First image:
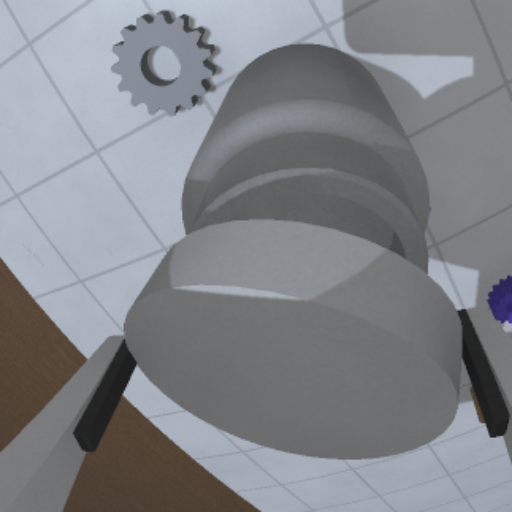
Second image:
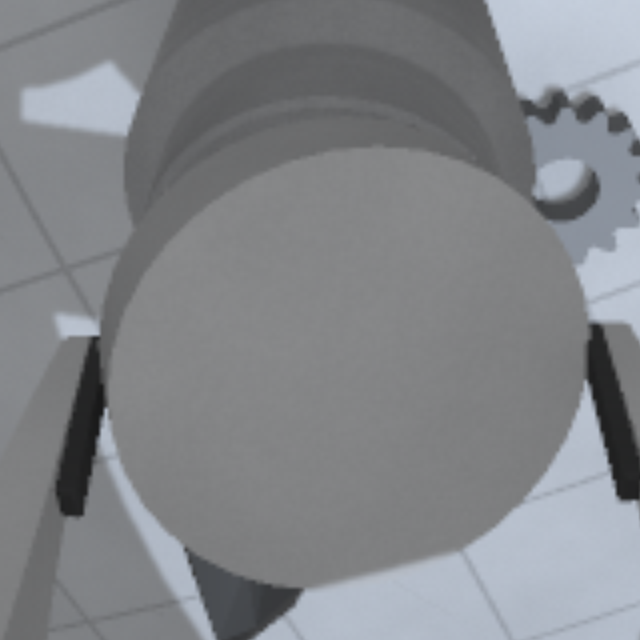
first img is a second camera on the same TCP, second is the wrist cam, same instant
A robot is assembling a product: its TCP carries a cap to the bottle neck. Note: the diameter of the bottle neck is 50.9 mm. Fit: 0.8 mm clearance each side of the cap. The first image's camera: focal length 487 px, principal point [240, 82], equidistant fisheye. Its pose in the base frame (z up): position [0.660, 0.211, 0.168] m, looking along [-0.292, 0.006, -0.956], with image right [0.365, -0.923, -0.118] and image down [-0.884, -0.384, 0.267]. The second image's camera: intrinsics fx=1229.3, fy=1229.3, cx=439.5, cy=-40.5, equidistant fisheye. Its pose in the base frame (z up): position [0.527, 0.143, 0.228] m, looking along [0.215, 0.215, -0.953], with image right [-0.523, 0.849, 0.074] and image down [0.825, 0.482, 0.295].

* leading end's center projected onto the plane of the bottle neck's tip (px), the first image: [303, 282]

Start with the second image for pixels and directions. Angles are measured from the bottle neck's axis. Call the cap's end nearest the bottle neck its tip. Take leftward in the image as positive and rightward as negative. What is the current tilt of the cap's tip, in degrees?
14°

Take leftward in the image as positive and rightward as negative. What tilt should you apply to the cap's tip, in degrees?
-14°
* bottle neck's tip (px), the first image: [305, 281]
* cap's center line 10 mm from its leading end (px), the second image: [353, 374]
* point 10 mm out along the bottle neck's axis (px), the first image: [304, 314]
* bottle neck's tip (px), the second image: [328, 275]

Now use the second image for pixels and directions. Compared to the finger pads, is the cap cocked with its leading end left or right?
left
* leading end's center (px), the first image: [302, 333]
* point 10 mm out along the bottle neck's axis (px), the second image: [327, 317]
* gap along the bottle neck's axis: 15 mm
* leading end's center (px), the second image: [331, 339]
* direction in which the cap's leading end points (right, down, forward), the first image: [0.34, -0.44, 0.83]
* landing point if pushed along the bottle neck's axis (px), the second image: [331, 274]

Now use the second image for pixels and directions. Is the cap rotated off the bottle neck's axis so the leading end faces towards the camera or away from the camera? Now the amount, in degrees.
away, 10°

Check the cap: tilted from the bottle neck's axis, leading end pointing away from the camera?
yes
